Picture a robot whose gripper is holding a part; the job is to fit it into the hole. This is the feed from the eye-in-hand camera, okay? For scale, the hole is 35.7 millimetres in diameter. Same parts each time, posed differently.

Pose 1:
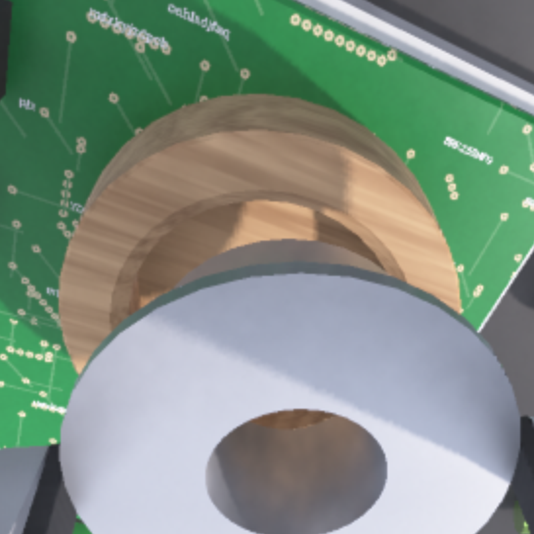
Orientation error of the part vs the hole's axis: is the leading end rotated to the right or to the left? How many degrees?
Left, 1°
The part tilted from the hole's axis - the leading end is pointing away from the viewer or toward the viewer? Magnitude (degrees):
Away, 1°
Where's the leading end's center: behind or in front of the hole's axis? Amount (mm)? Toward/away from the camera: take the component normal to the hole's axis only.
In front, 1.0 mm
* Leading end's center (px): (289, 371)

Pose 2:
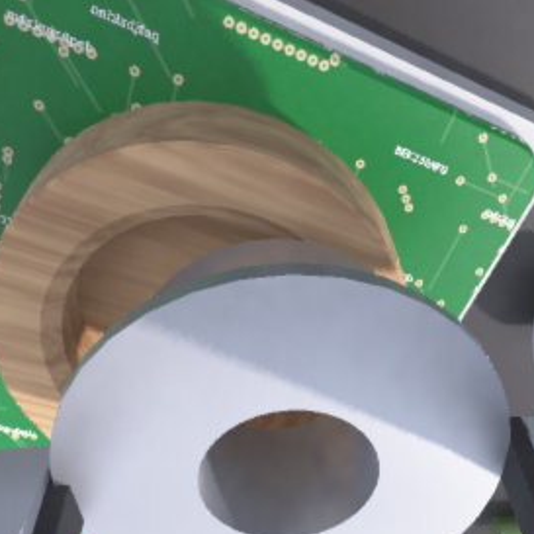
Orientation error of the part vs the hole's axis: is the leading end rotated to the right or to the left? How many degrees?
Left, 3°
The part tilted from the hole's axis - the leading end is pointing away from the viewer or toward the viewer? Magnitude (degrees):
0°
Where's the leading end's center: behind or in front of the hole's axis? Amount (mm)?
In front, 1.0 mm
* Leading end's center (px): (276, 371)
